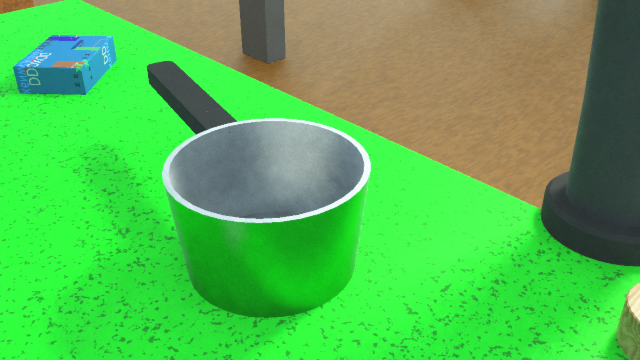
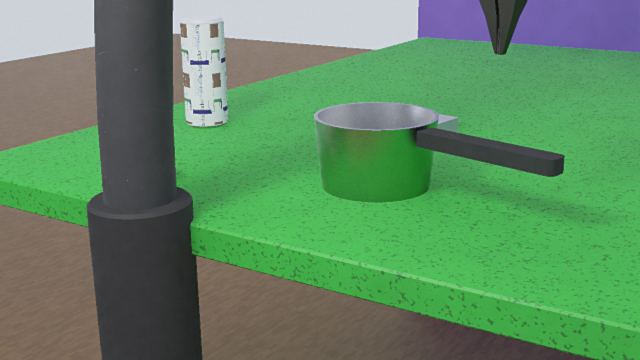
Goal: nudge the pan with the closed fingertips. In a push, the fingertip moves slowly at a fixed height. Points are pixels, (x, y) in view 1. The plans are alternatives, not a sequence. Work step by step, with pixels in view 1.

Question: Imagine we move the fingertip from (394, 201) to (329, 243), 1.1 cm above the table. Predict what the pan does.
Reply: Center of mass: (263, 214)
Looking along the push, its line passes 3.4 cm left of the center of mass.
Pushing on the left turns it clockwise.
Answer: It slides, and turns clockwise by about 15° (seen from above).

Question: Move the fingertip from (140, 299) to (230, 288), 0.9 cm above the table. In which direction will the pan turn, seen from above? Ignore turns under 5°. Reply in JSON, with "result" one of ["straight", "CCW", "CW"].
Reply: Center of mass: (263, 214)
Looking along the push, its line passes 4.2 cm right of the center of mass.
Pushing on the right turns it counterclockwise.
Answer: {"result": "CCW"}

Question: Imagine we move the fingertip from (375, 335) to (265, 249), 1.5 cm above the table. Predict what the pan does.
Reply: Center of mass: (263, 214)
Looking along the push, its line passes 1.0 cm left of the center of mass.
Pushing on the left turns it clockwise.
Answer: It slides, and turns clockwise by about 15° (seen from above).

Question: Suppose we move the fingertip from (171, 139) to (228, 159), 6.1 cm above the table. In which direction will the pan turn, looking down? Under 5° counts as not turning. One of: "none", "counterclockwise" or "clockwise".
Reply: Center of mass: (263, 214)
The line of the push goes through the center of mass.
That leaves almost no lever to turn it.
Answer: none

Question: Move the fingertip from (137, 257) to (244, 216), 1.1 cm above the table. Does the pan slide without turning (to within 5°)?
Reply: Center of mass: (263, 214)
Looking along the push, its line passes 2.8 cm left of the center of mass.
Pushing on the left turns it clockwise.
Answer: No.
